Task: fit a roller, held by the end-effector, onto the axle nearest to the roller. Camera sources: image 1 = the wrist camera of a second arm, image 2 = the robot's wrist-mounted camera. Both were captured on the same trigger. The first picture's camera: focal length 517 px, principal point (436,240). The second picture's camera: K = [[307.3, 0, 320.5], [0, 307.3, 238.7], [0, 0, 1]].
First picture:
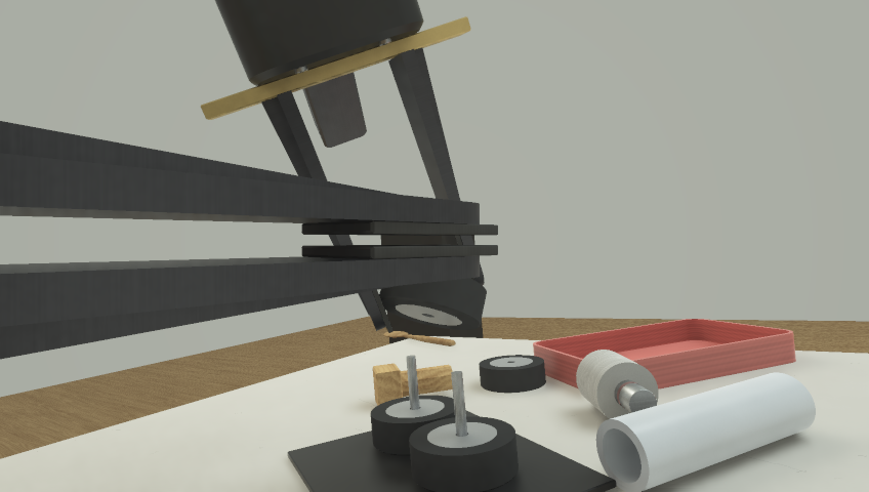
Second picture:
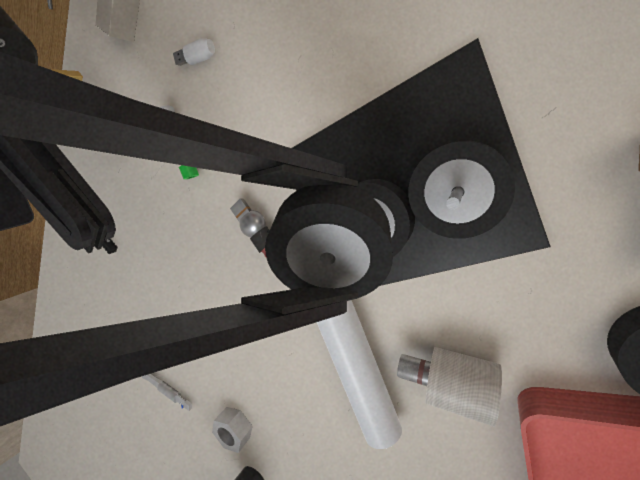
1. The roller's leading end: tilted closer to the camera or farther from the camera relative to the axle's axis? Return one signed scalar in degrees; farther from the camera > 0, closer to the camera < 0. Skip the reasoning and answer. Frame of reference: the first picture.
-20
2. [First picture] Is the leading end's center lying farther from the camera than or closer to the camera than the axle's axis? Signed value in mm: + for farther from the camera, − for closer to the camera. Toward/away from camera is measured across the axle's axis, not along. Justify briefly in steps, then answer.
The first picture: leading end at (428,315), axle at (456,372)
The second picture: leading end at (331,233), axle at (349,238)
Let g be the gap along the axis, d the offset away from the first picture's camera, and s the offset to the right in the first picture
s ≈ -11.3 mm
In the first picture it looks 27.5 mm out along the axis: 0.97 g + 0.23 d + 0.01 s = 27.5
In the second picture it looks 4.9 mm out along the axis: 0.47 g - 0.63 d + 0.62 s = 4.9
Solving: g = 28.0 mm, d = 2.0 mm
So: 2.0
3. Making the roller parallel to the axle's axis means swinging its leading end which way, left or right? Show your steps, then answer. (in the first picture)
Leading end at (428,315)
10 mm back along its center line: (432,295)
If it were straight, that would be at (426,294)
The difference has a component of 6.3 px right
At about 2.06 px/mm, that's 6.3 / 2.06 = 3.1 mm
Its rear end leans asin(3.1 / 10) = 18° that way, so its leading end points left
So: right
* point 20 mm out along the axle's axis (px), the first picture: (453,330)
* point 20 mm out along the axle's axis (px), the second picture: (334,250)
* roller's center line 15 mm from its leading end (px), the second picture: (328,255)
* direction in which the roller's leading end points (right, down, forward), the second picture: [0.12, -0.60, 0.79]
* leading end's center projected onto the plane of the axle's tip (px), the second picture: (354,218)
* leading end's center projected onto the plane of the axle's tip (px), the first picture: (433,373)
